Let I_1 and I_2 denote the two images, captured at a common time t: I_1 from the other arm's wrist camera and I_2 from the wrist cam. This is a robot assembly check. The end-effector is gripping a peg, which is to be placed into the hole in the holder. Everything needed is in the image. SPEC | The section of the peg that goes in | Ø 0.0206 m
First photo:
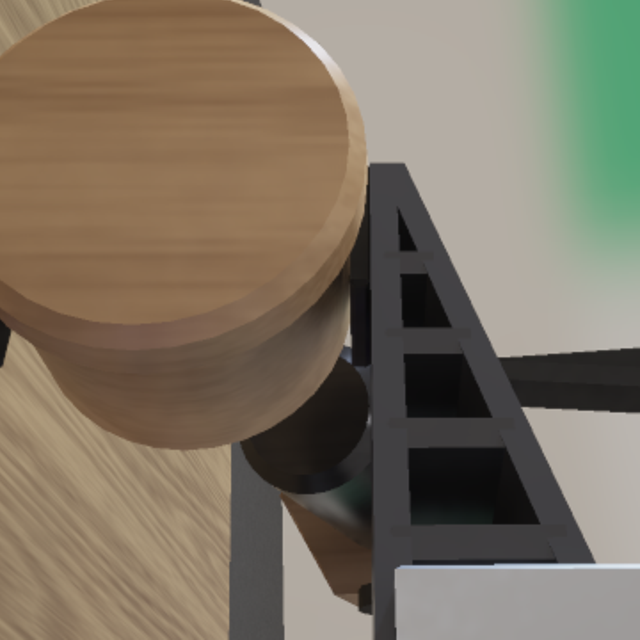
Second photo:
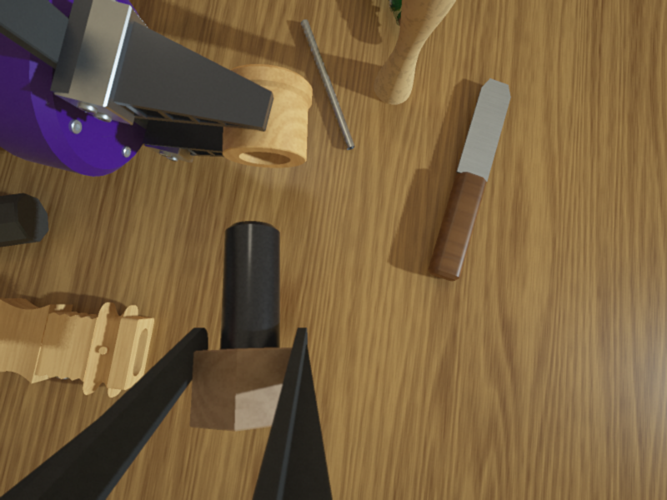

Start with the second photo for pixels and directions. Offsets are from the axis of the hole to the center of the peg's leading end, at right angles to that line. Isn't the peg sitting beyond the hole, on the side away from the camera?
No

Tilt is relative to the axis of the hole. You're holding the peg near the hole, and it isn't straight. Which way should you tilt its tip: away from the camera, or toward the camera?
toward

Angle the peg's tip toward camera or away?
toward

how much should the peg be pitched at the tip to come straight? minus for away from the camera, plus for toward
+15°

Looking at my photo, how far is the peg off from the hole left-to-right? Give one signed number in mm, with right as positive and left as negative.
-3.8 mm
